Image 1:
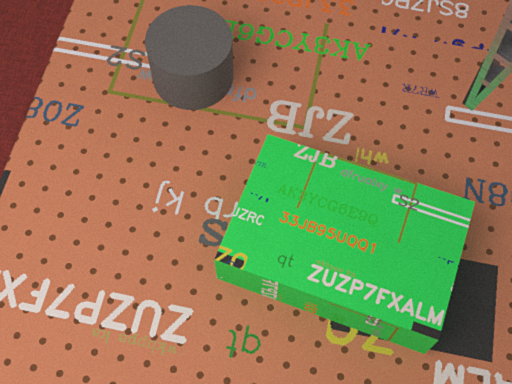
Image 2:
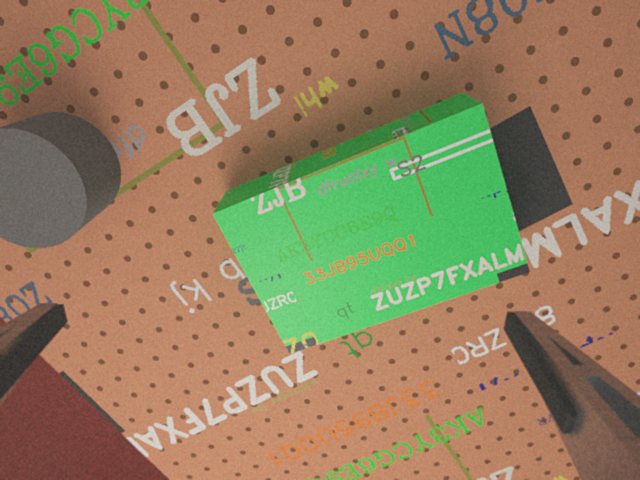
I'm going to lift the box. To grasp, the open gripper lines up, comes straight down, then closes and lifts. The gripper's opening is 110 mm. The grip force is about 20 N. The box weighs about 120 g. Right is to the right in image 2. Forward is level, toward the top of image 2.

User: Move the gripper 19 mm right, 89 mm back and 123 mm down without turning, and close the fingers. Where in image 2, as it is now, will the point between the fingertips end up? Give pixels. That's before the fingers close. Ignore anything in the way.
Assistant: (342, 329)

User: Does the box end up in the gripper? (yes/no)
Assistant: no

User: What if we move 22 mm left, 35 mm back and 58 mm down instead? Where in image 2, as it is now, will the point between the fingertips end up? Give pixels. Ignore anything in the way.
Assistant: (242, 309)

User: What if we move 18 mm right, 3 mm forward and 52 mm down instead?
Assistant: (348, 226)

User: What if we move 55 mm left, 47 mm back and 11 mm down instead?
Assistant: (116, 422)

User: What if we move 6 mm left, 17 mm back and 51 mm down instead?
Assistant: (282, 276)

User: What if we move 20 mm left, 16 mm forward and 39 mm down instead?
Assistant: (229, 202)

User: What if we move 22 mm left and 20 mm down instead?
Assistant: (213, 278)

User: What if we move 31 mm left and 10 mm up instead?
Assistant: (148, 337)

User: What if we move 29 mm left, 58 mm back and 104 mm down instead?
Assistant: (246, 297)
